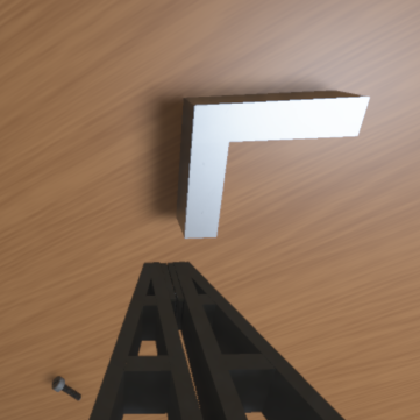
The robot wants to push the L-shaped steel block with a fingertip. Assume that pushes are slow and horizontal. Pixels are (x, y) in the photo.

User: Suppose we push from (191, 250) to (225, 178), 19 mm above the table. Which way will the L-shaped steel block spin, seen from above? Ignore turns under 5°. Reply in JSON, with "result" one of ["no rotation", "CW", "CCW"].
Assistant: {"result": "no rotation"}
